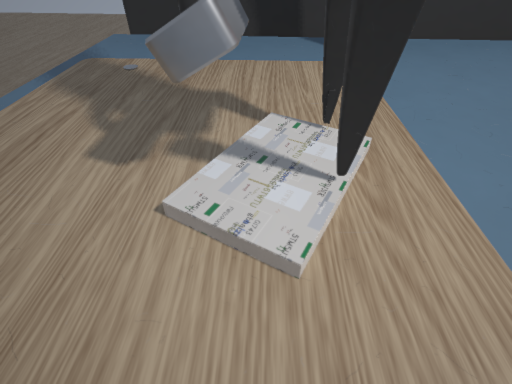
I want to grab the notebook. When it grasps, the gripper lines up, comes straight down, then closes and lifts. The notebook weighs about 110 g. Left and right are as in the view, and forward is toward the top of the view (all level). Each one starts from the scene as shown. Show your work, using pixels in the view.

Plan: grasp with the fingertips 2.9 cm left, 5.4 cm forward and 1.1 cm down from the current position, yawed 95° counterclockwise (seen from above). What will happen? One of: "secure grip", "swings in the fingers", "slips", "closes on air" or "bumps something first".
Open fingertips: (247, 124) and (321, 123)
Their height above the table: 0.6 cm
Way in: clear.
The fingers overlap it by 0.6 cm from their tips.
They meet a corner or a slope.
That's too steep for friction to hold.
Answer: slips

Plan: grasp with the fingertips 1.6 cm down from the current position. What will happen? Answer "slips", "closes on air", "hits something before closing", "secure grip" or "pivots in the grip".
Open fingertips: (335, 191) and (323, 141)
Their height above the table: 0.1 cm
Way in: a finger hits the notebook at (322, 129).
Answer: hits something before closing

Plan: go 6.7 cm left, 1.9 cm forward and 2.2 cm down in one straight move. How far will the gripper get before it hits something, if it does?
Path of the gripper's tip: (332, 145) to (240, 156)
Height above the table: 1.7 cm to -0.5 cm
After 1.9 cm, a finger hits the notebook at (300, 127).
Answer: About 1.9 cm
